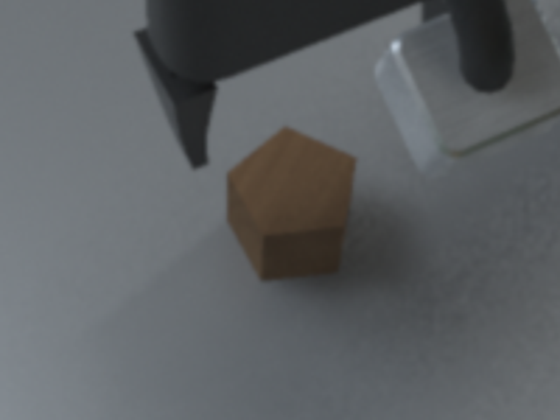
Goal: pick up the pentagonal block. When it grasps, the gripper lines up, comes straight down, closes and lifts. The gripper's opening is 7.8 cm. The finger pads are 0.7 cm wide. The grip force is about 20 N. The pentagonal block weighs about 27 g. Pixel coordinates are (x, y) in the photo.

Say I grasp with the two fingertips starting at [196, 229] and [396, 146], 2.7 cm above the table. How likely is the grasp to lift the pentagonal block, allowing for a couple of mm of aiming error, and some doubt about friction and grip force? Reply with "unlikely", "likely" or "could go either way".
likely
